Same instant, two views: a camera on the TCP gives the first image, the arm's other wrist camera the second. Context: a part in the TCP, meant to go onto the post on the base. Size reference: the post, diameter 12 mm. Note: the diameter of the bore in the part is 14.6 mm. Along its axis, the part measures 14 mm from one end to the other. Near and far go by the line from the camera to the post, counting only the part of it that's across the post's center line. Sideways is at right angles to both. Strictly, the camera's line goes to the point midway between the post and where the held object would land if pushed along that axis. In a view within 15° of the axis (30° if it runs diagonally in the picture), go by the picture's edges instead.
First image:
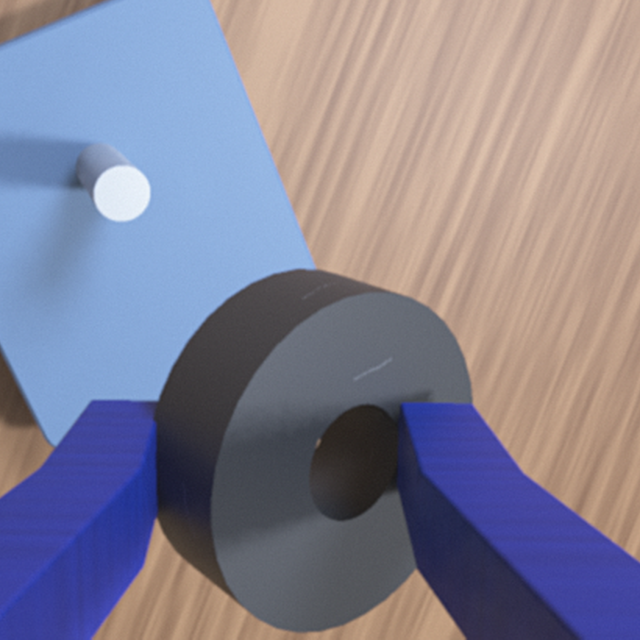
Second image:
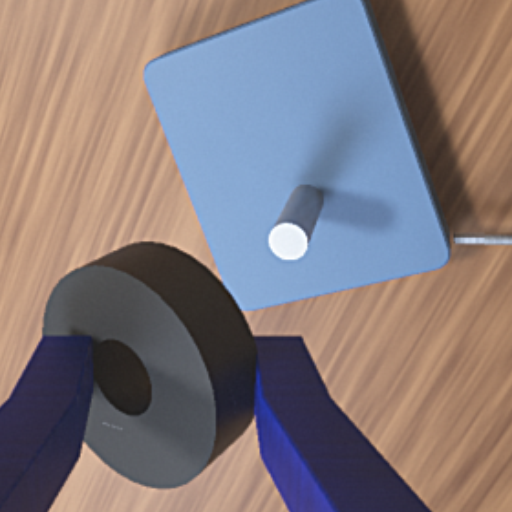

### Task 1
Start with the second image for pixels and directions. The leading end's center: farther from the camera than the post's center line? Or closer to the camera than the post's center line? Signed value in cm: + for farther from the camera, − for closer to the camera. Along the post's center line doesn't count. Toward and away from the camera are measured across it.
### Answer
-1.09

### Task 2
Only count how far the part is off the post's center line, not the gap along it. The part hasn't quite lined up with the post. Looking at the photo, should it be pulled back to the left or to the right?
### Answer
It should be pulled back to the right.

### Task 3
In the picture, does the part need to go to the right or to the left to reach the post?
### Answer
It needs to go to the right.
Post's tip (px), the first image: (122, 193)
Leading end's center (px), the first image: (284, 424)
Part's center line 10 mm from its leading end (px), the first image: (333, 450)
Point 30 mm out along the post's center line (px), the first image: (145, 221)
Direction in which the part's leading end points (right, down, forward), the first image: [-0.60, -0.13, 0.79]
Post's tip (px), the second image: (288, 241)
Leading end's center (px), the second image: (170, 344)
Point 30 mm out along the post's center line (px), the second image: (269, 284)
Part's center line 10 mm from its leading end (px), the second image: (136, 367)
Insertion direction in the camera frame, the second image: [0.30, -0.24, 0.92]
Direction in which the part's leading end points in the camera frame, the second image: [0.62, -0.20, 0.76]
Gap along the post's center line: 9.15 cm
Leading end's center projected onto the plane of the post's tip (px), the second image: (264, 192)
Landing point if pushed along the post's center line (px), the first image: (159, 260)
